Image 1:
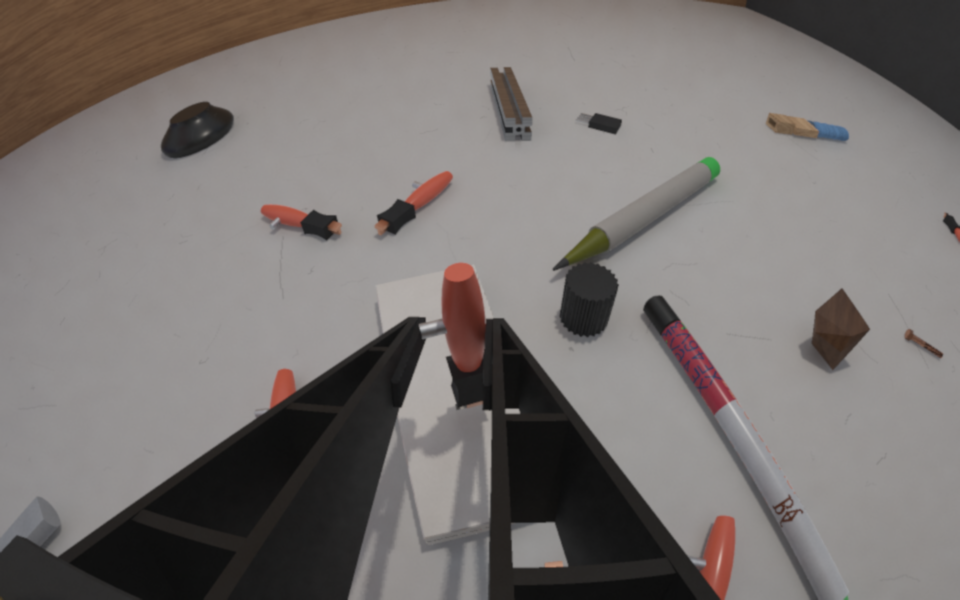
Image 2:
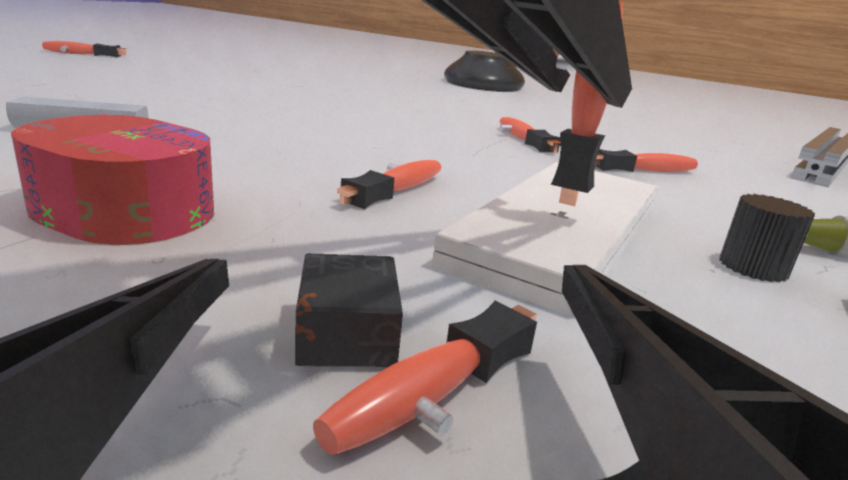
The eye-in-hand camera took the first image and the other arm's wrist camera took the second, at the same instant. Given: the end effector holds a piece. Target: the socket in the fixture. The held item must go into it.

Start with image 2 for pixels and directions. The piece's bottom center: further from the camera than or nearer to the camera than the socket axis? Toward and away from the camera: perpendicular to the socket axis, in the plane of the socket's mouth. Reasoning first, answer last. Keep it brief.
Image 2: bottom at (569, 202), socket at (560, 214)
Image 1: bottom at (472, 400), socket at (463, 400)
Let g be the gap along the axis, d the offset away from image 2's camera, and s the offset to the right in image 2
s ≈ 1.5 mm
In image 2 it looks 3.4 mm out along the axis: 0.94 g + 0.33 d = 3.4
In image 1 it looks -0.1 mm out along the axis: 0.48 g + 0.81 d + 0.32 s = -0.1
Solving: g = 4.9 mm, d = -3.6 mm
=> Nearer
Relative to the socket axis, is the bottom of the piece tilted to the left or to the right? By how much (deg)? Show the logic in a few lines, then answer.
Bottom at (569, 202)
20 mm back along its center line: (583, 128)
If it were straight, that would be at (585, 128)
The difference has a component of 1.2 px to the left
At about 4.06 px/mm, that's 1.2 / 4.06 = 0.3 mm
Its top leans asin(0.3 / 20) = 1° that way, so its bottom points to the right
=> Right, 1°
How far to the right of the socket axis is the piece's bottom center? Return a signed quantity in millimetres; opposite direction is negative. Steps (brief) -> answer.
Bottom at (569, 202), socket at (560, 214)
Gap along the axis ≈ 4.9 mm
Pushed straight in, it lands at (565, 219)
Its miss has a component of 5.6 px to the right
Scale that way ≈ 3.74 px/mm
Offset = 5.6 / 3.74 = 1.5 mm
=> 1.5
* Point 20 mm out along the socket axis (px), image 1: (458, 362)
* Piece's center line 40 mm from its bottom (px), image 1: (462, 306)
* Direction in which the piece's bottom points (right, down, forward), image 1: [0.04, 0.66, 0.75]
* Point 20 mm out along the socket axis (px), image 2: (575, 143)
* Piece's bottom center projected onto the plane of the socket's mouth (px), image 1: (473, 408)
